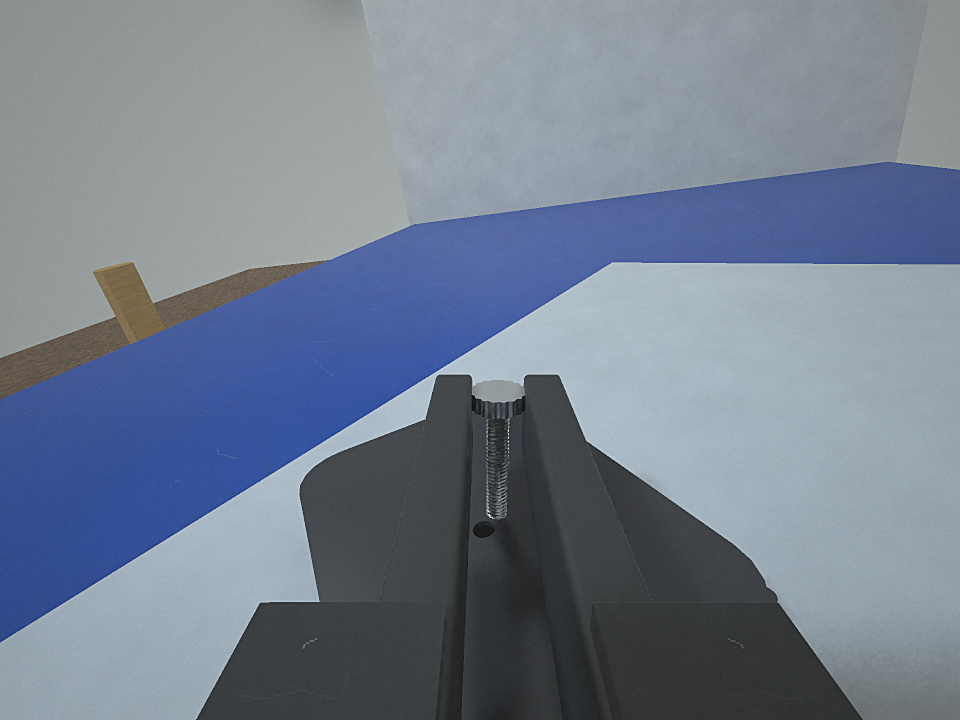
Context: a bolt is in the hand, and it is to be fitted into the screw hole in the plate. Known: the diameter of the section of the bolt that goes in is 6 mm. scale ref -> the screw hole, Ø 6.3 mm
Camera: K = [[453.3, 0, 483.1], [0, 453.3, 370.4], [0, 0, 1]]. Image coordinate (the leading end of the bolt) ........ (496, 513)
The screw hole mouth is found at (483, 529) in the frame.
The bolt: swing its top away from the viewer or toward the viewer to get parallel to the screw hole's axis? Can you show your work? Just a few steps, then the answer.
If it were straight, the bolt would be seen about 48° from end-on
It's seen about 51° from end-on
Its top leans 51 - 48 = 3° away from the viewer, so its bottom points toward the viewer
Answer: toward
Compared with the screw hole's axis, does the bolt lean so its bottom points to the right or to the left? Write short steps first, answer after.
Bottom at (496, 513)
30 mm back along its center line: (498, 418)
If it were straight, that would be at (479, 423)
The difference has a component of 19.0 px to the right
At about 3.9 px/mm, that's 19.0 / 3.9 = 4.9 mm
Its top leans asin(4.9 / 30) = 9° that way, so its bottom points to the left
Answer: left
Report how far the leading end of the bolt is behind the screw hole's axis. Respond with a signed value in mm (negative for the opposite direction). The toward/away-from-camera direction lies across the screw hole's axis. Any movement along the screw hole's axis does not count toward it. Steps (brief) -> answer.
Bottom at (496, 513), screw hole at (483, 529)
Gap along the axis ≈ 2.8 mm
Pushed straight in, it lands at (498, 520)
Its miss has a component of 5.1 px away from the viewer
Scale that way ≈ 2.57 px/mm
Offset = 5.1 / 2.57 = 2.0 mm
Answer: +2.0
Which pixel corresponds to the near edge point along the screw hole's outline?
(485, 537)
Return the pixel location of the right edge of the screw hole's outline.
(494, 526)
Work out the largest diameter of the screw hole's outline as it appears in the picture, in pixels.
23 px
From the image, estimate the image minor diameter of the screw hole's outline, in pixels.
16 px
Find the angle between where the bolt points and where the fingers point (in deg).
90 deg
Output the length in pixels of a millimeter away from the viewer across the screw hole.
2.6
